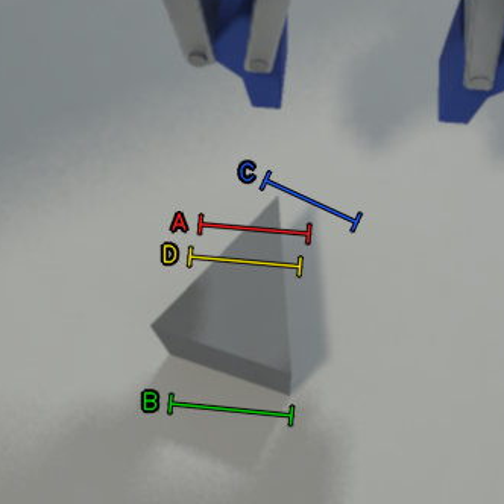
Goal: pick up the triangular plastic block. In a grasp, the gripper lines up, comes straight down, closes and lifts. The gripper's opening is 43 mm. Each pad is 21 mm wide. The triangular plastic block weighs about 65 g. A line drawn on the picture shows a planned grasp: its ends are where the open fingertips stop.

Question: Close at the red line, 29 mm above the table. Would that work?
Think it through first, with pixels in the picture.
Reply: Open fingertips: (200, 224) and (308, 233)
Way in: clear.
The fingers overlap it by 16 mm from their tips.
Width at the pads: 15 mm
Once gripped, the pads press on it about 25° from head-on.
Weight: about 65 g
Center of mass: (243, 312), 31 mm horizontally from the middle of where it's gripped
The pads can hold that.
Answer: Yes.
